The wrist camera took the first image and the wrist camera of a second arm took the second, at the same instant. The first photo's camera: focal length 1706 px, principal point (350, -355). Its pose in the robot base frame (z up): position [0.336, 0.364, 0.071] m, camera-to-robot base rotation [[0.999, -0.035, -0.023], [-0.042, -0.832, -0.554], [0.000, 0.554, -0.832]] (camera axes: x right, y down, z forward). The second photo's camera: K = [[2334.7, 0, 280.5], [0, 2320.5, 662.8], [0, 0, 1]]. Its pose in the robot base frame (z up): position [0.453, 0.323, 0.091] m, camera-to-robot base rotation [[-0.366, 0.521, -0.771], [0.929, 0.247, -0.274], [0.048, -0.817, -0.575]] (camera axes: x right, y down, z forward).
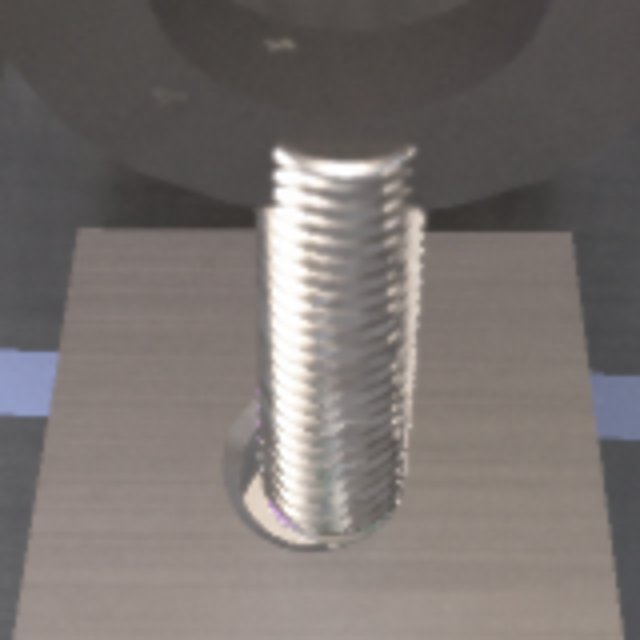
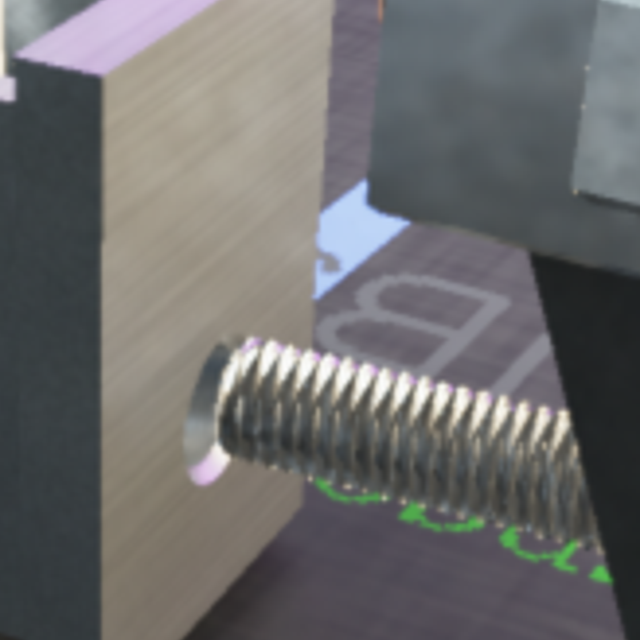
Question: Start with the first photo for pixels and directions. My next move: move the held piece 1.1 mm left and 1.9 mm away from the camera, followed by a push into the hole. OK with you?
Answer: Yes. It's already straight, so go ahead.
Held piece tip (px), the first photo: (332, 475)
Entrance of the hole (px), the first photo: (313, 462)
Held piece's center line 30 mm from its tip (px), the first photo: (344, 105)
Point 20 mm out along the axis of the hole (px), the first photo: (312, 230)
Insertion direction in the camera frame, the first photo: [-0.01, 0.83, 0.55]
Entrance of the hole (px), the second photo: (219, 409)
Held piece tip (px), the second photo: (239, 397)
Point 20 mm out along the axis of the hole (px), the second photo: (512, 486)
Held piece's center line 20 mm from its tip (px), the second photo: (538, 471)
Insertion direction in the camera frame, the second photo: [-0.91, -0.27, 0.31]
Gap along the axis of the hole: 1.9 mm
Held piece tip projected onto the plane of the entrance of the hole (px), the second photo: (212, 390)
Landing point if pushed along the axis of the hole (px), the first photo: (332, 495)
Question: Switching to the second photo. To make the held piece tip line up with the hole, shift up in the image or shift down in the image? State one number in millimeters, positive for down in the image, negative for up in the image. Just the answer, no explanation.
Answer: 1.1
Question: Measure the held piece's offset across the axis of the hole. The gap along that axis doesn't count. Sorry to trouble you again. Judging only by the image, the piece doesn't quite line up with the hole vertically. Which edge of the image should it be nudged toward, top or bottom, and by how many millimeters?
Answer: Bottom, 1.1 mm
